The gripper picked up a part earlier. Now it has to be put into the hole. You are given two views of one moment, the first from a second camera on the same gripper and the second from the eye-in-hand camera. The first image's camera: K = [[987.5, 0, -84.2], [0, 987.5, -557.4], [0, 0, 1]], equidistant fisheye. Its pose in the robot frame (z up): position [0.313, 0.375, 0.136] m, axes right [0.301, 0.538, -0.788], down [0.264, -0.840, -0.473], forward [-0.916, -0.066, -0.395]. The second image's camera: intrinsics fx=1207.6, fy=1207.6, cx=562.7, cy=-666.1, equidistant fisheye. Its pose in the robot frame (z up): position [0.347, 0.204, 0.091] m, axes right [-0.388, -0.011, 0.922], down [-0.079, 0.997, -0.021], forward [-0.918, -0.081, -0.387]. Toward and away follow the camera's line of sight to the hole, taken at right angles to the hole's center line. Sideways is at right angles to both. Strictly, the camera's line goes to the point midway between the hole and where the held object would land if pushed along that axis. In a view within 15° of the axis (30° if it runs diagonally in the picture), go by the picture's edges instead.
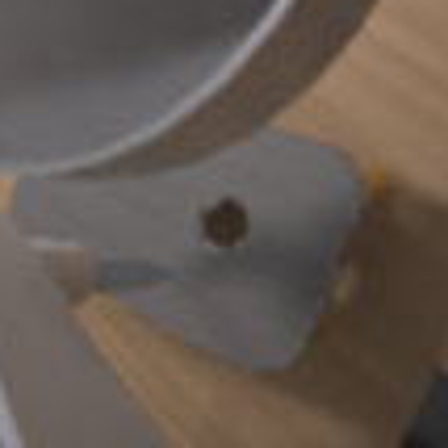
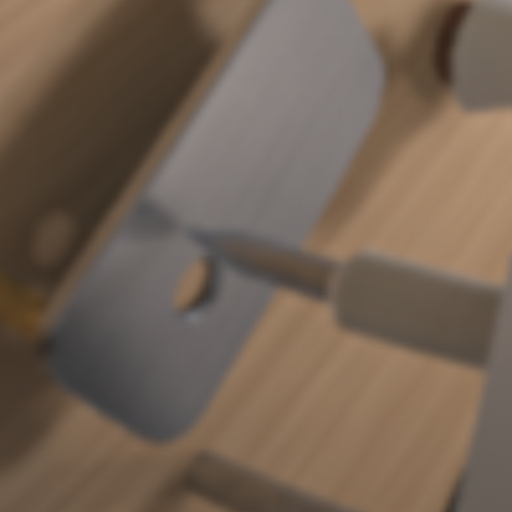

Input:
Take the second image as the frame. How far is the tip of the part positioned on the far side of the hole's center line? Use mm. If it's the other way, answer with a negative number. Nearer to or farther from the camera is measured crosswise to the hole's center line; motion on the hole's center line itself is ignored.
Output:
-8.4

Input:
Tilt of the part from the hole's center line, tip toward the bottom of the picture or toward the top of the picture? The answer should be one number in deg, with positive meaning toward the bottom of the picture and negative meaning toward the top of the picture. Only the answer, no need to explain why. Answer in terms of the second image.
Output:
3

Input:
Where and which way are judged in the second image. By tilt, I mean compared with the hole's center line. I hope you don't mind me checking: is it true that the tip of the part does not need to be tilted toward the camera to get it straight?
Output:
Yes

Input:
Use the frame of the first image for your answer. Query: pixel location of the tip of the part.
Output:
(177, 272)

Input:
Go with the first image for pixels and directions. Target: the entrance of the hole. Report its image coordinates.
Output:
(222, 225)

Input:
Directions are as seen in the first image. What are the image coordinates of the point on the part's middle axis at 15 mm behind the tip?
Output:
(102, 275)

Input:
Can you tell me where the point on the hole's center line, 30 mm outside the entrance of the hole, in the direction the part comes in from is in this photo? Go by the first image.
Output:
(71, 233)

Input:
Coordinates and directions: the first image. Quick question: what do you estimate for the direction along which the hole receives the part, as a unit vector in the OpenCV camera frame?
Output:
[0.79, 0.47, 0.39]

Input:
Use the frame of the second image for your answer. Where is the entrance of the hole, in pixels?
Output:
(199, 289)

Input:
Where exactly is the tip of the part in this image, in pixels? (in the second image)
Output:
(185, 230)

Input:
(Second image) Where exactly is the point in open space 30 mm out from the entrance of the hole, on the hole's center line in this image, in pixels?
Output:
(437, 382)

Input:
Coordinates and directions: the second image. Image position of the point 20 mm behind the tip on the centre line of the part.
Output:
(348, 287)

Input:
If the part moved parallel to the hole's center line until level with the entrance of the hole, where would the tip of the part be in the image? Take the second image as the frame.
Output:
(181, 229)

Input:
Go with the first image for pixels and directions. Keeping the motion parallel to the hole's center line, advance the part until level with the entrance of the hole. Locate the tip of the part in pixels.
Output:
(179, 272)
